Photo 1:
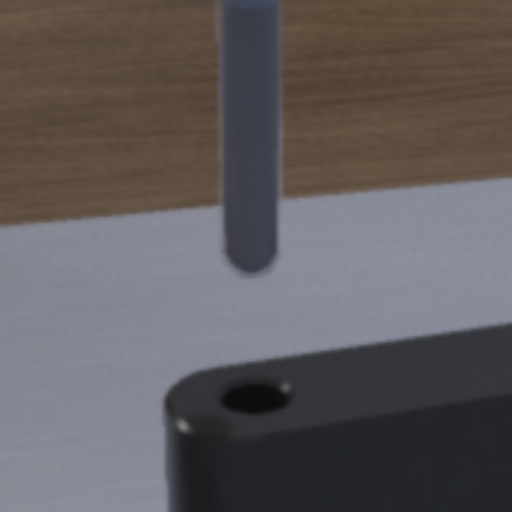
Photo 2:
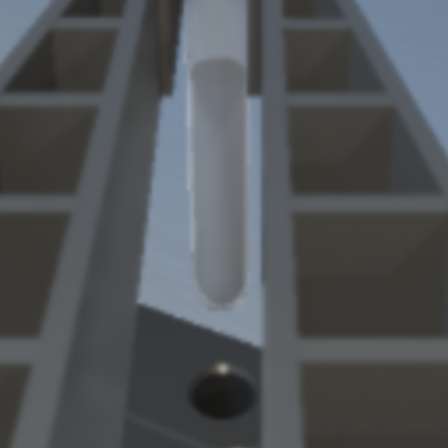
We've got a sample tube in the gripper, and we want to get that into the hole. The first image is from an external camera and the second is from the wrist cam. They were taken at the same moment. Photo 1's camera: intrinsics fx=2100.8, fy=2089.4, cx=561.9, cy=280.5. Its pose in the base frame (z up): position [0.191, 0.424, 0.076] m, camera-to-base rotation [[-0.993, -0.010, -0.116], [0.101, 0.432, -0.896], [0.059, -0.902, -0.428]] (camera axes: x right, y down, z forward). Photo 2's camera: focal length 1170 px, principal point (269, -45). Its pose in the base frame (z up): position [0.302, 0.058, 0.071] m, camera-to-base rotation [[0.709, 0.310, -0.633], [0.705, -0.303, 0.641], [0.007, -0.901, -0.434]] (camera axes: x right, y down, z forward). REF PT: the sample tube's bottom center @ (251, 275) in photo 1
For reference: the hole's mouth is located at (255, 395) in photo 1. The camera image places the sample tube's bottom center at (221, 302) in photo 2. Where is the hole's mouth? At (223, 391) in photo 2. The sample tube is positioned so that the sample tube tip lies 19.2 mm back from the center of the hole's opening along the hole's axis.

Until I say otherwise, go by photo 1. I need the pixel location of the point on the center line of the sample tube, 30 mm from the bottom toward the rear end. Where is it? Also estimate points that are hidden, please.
(250, 77)
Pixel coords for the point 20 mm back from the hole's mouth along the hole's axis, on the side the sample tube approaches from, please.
(254, 272)
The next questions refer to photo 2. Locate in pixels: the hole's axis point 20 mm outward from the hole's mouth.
(221, 295)
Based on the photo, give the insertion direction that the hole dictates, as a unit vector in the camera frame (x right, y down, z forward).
[-0.01, 0.90, 0.43]
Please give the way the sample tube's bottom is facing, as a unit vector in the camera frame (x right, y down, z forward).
[-0.01, 0.90, 0.43]
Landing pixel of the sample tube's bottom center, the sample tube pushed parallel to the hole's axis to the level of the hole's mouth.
(222, 395)
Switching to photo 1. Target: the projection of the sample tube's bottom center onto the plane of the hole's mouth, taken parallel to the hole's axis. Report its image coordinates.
(251, 393)
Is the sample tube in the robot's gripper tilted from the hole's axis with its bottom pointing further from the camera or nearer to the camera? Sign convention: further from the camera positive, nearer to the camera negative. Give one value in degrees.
0
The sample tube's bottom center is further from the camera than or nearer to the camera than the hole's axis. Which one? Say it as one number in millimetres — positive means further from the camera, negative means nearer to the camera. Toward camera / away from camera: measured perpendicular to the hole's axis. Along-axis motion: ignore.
0.6
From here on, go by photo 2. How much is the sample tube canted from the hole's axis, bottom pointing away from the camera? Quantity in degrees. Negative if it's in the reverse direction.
0
